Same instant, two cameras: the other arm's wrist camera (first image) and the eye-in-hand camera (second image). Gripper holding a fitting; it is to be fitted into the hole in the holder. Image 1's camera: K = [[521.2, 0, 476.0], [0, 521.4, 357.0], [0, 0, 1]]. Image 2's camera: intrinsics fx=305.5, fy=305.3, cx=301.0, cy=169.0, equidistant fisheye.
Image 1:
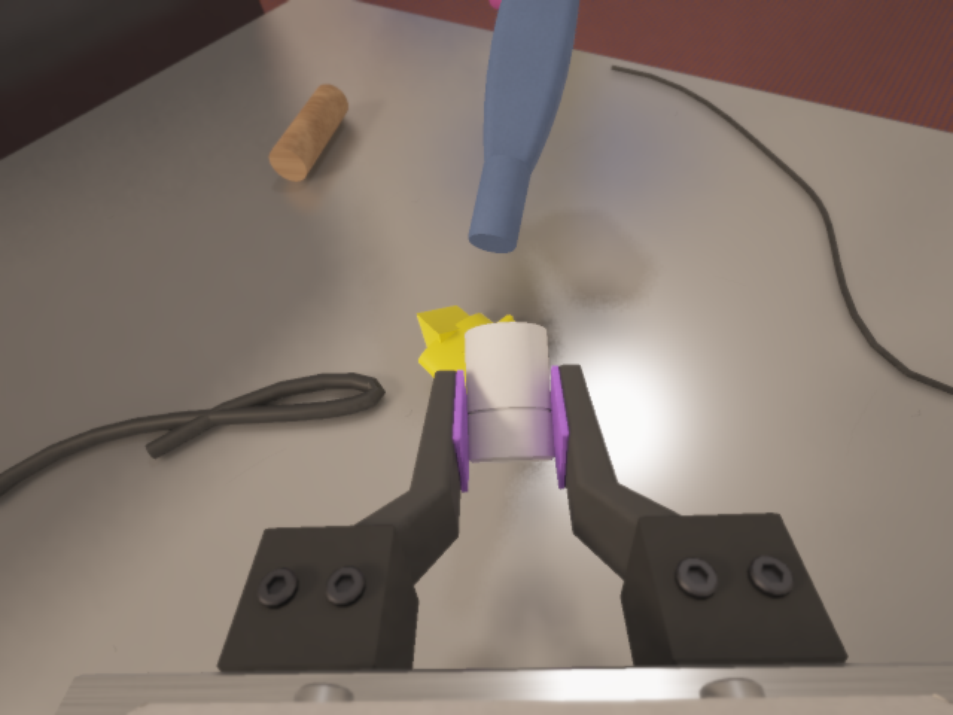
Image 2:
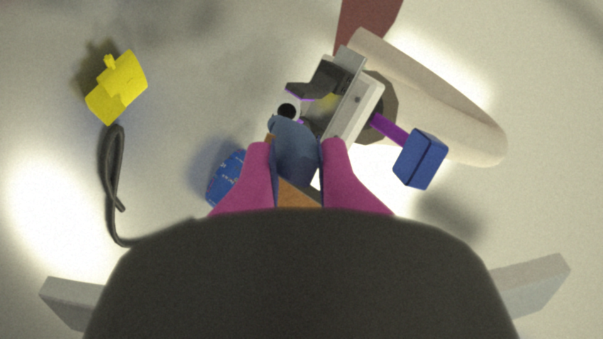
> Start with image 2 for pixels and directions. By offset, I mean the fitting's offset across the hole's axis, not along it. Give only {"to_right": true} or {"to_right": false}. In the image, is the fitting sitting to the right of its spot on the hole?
{"to_right": false}

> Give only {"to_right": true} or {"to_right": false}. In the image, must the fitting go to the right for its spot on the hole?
{"to_right": true}

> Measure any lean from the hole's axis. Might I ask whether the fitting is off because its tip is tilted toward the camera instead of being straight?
No

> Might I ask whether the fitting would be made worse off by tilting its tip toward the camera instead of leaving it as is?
No

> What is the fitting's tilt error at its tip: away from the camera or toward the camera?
The tip is off by 12° away from the camera.

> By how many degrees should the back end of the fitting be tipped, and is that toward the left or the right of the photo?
7°, toward the left.

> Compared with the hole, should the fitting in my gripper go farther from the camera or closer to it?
It should go closer to the camera.
